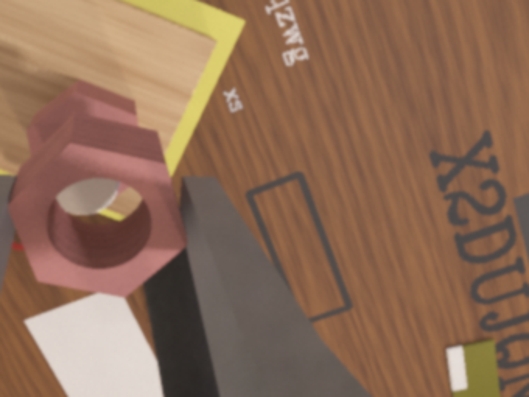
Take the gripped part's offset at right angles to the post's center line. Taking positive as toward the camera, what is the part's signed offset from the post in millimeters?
+5.3 mm
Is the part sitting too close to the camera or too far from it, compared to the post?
Too close
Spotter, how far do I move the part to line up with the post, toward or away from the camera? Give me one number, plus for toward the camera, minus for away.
-5.3 mm
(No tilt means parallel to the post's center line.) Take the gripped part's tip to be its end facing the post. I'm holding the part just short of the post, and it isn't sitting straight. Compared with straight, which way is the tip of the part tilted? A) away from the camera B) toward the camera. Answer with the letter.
B
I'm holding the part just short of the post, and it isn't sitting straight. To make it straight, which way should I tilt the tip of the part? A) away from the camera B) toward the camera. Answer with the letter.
A
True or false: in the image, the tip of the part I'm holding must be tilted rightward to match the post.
True
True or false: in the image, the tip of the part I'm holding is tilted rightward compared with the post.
False
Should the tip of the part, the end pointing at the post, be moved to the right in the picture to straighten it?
Yes
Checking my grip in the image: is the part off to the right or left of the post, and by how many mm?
Right, 4.3 mm
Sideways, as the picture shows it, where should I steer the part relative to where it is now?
Further left
